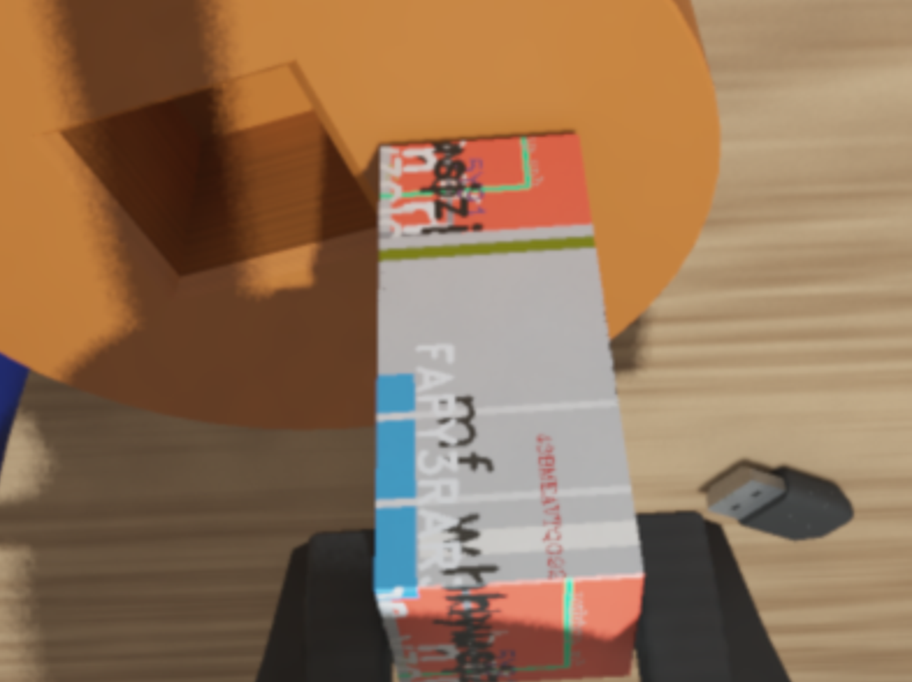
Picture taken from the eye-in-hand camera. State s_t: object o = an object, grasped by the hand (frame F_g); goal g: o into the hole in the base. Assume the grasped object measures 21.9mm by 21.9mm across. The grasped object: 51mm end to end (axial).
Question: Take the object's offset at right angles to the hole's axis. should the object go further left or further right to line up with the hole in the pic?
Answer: further left
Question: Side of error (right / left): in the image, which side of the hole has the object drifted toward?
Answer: Right
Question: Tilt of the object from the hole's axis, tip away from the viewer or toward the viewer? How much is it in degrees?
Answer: 0 degrees
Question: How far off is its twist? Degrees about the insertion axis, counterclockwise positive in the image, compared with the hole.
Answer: -15
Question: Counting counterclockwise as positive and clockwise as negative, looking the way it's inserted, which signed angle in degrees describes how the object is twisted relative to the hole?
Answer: -15°
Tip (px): (483, 205)
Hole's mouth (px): (227, 193)
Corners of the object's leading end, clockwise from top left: (380, 146), (578, 133), (576, 258), (399, 270)
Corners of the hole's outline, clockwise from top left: (55, 144), (286, 78), (383, 238), (178, 289)
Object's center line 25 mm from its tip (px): (495, 387)
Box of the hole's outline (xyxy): [55, 78, 383, 289]
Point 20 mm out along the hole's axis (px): (208, 335)
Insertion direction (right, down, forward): [-0.03, -0.73, 0.68]
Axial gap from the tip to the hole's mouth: 1.0 mm
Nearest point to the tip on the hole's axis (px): (226, 200)
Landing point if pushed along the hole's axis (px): (483, 199)
